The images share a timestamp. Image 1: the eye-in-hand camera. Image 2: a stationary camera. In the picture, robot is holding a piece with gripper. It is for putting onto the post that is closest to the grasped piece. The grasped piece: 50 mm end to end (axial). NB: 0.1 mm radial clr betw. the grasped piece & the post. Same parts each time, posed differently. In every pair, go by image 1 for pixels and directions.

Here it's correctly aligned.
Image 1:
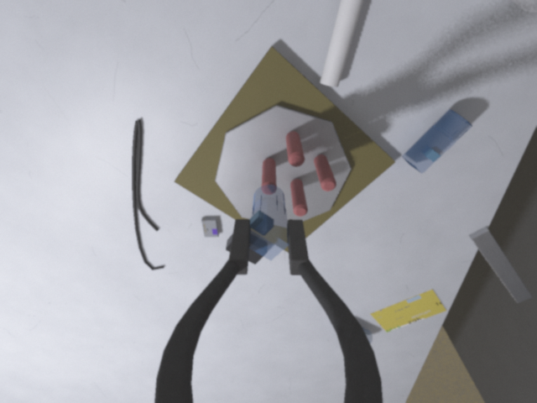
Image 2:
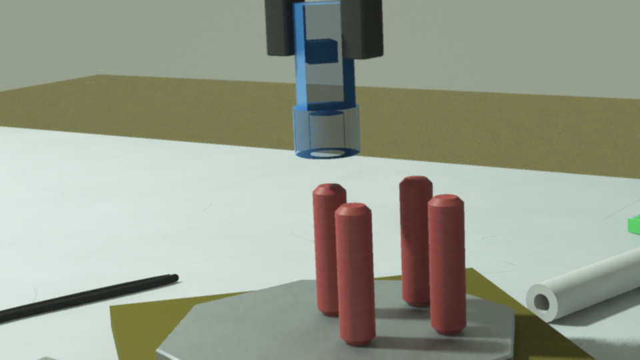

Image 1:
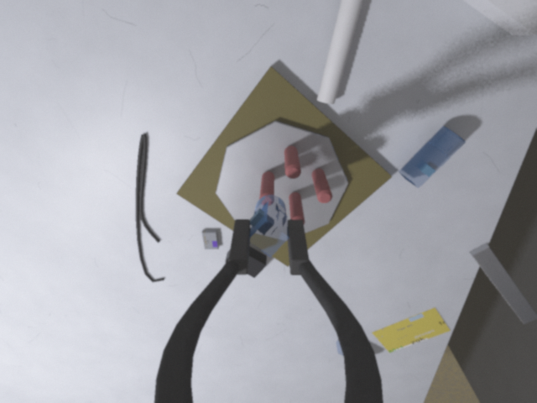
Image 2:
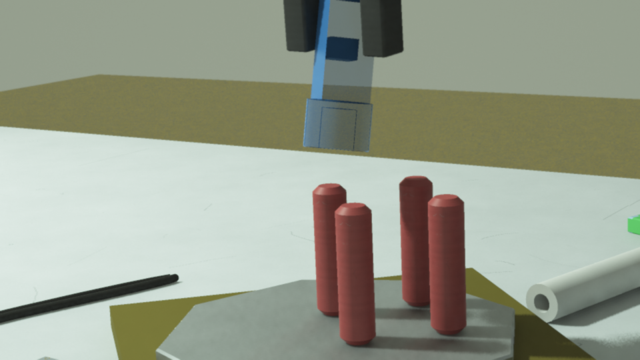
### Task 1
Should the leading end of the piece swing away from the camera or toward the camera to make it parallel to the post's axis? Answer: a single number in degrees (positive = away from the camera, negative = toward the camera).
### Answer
-12
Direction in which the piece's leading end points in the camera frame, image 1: [0.04, -0.31, 0.95]

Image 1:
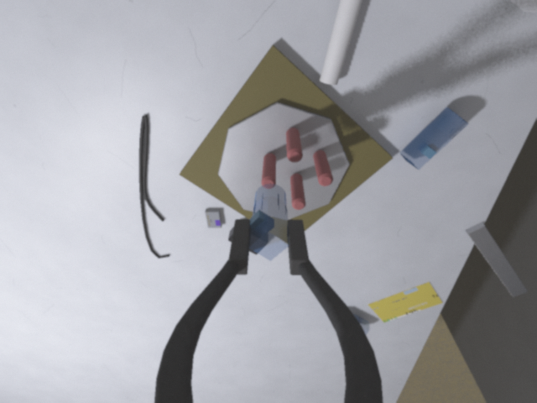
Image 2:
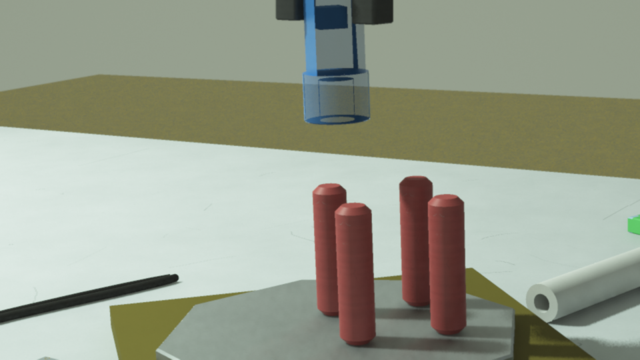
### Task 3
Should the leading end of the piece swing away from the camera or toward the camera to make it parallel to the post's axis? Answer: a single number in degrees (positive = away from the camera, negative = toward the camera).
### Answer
0
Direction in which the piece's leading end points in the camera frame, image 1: [0.03, -0.58, 0.81]

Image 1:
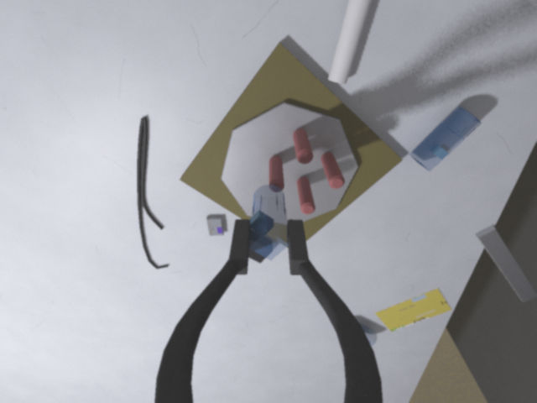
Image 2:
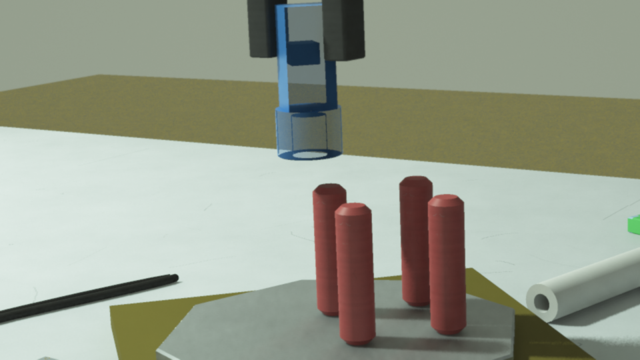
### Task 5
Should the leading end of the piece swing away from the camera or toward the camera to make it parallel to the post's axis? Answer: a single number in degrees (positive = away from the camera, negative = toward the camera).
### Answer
0
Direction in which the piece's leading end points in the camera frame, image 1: [0.01, -0.56, 0.83]

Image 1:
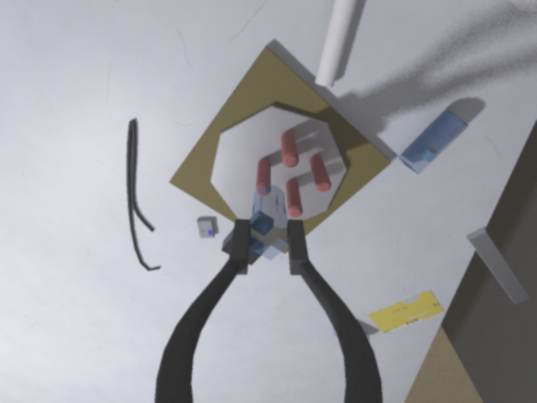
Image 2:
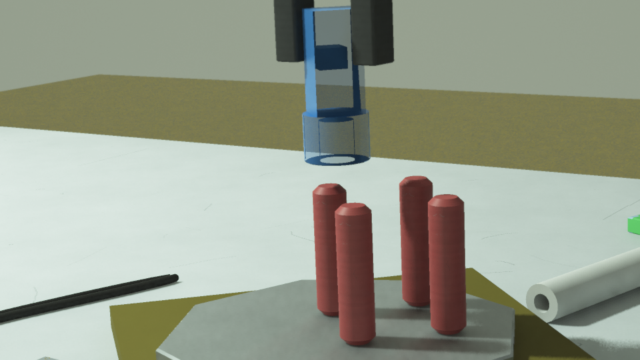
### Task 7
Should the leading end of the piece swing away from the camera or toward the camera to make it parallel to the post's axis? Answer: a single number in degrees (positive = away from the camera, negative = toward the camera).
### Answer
0
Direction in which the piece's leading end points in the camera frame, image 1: [0.01, -0.56, 0.83]
